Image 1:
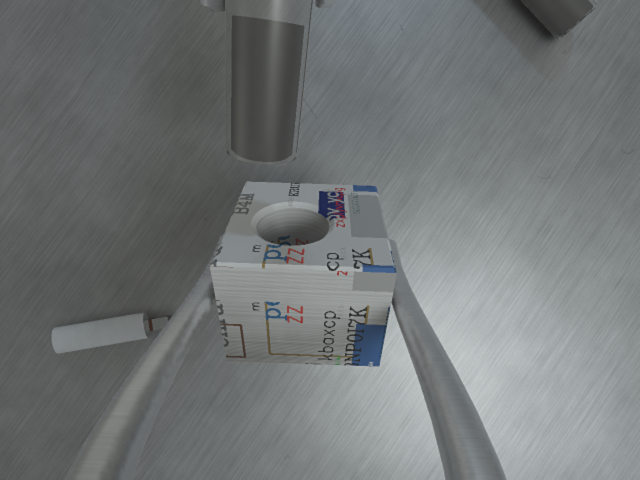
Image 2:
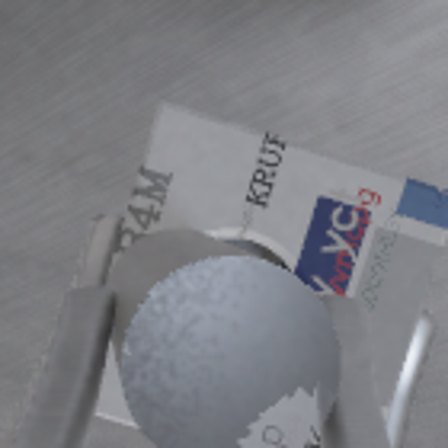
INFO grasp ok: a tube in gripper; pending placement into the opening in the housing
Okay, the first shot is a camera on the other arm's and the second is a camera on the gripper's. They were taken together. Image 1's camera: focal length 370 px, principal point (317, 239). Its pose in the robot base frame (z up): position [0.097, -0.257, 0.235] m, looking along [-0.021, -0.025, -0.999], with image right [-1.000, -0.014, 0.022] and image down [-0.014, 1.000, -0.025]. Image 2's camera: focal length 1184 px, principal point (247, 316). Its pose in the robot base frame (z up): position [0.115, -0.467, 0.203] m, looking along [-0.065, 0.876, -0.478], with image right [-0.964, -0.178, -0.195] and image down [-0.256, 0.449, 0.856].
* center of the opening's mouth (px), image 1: (292, 221)
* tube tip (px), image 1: (261, 154)
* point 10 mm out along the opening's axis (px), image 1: (292, 198)
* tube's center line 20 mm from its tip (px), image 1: (264, 94)
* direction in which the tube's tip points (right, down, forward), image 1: [-0.13, 0.85, 0.52]
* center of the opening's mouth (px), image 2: (230, 311)
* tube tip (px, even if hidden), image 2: (177, 300)
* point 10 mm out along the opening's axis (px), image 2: (231, 318)
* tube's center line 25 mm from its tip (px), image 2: (191, 317)
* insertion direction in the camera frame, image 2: [-0.03, -0.14, 0.99]
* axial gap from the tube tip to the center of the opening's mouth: 26 mm
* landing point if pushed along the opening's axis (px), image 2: (180, 283)
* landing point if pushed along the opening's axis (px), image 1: (265, 217)
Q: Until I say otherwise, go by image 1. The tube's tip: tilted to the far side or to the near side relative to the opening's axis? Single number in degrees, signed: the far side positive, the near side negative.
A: -2
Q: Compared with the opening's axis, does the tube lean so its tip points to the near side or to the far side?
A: near side
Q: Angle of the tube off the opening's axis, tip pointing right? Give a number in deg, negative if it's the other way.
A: -6
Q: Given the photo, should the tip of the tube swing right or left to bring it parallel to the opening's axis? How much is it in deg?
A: 6° right
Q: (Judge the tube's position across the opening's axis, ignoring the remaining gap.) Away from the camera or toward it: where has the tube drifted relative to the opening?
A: Away from it
